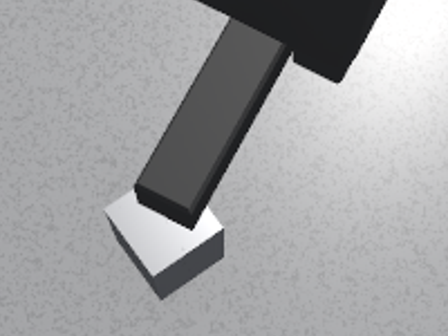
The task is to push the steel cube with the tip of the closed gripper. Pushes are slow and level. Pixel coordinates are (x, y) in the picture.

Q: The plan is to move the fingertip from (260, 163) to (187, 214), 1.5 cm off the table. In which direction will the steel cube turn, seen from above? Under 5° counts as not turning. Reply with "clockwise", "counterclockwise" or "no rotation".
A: no rotation
